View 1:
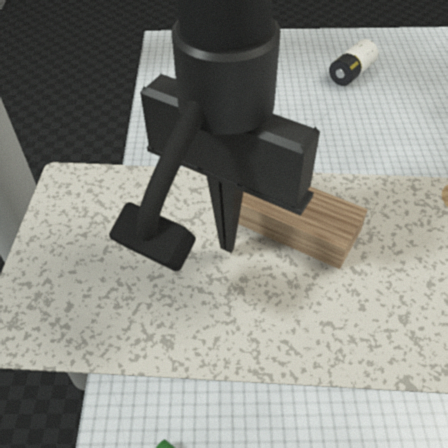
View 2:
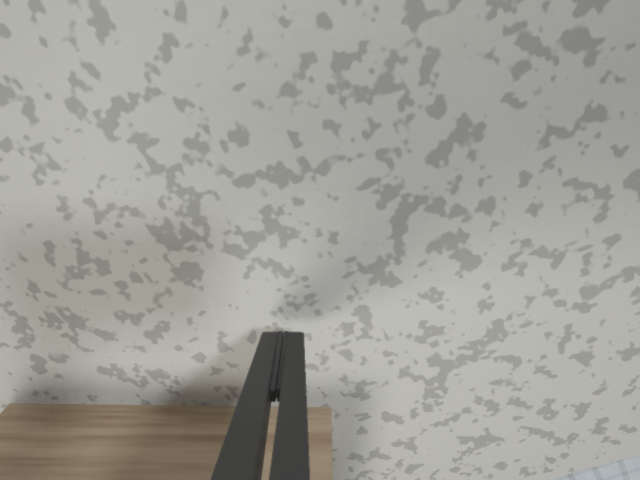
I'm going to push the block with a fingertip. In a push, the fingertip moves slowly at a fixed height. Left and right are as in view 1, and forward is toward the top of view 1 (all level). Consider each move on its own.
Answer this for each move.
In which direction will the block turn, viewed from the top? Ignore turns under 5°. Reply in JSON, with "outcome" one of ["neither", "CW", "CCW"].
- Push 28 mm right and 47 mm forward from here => {"outcome": "CW"}
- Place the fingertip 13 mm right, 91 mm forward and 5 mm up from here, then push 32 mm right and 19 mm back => {"outcome": "CW"}
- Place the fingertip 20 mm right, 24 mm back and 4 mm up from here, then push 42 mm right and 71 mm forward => {"outcome": "CW"}
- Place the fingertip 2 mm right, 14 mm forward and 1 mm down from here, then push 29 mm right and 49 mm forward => {"outcome": "CW"}
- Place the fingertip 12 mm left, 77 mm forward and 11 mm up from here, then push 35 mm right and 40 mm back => {"outcome": "CCW"}
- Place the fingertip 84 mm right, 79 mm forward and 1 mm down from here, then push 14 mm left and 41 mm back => {"outcome": "neither"}
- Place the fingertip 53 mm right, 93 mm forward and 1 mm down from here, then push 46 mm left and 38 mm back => {"outcome": "CCW"}
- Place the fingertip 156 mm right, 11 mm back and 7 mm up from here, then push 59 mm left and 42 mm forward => {"outcome": "CCW"}
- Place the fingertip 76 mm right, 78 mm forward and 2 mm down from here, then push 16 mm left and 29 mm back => {"outcome": "CCW"}
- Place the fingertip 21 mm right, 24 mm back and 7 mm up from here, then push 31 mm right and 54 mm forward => {"outcome": "CW"}
